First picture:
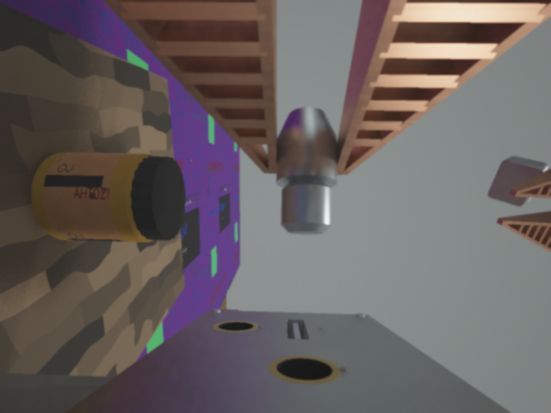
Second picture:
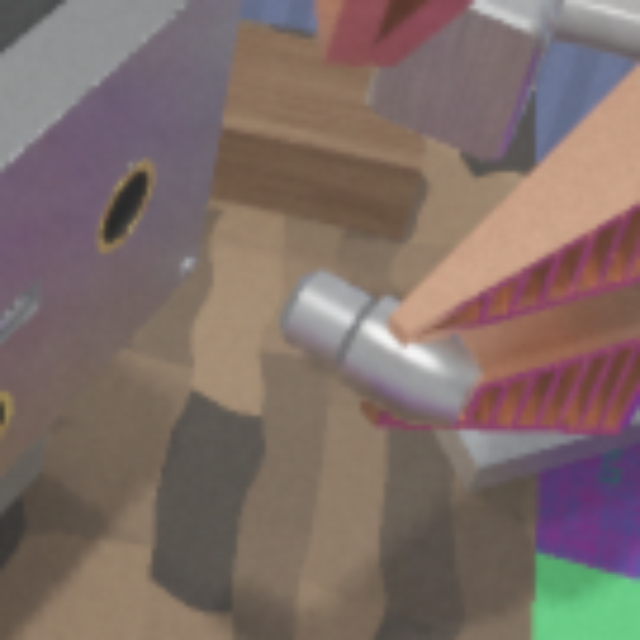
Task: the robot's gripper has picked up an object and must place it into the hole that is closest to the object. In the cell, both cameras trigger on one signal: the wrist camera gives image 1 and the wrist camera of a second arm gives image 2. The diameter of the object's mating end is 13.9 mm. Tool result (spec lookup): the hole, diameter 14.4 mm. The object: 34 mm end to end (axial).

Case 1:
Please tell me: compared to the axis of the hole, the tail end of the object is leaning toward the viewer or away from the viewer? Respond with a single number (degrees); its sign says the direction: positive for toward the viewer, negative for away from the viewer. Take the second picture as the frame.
0
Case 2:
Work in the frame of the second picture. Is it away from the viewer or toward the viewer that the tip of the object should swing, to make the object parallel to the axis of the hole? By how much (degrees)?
0°
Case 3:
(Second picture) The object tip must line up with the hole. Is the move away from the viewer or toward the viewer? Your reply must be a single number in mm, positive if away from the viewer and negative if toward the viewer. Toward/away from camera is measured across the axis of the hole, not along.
0.0
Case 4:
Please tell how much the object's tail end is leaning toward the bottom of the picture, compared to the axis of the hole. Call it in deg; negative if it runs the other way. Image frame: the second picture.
0
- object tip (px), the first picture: [305, 232]
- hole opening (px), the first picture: [304, 368]
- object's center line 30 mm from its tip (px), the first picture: [306, 130]
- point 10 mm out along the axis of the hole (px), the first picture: [304, 327]
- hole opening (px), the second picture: [125, 207]
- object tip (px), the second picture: [294, 300]
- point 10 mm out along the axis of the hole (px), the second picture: [172, 233]
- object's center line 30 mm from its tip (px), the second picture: [446, 386]
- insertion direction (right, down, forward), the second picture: [-0.79, -0.47, 0.39]
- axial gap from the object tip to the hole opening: 34.9 mm
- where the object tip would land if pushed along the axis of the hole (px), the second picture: [126, 206]
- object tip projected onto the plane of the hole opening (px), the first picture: [304, 368]
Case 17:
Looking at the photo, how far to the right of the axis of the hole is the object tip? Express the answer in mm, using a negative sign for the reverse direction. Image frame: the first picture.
0.0
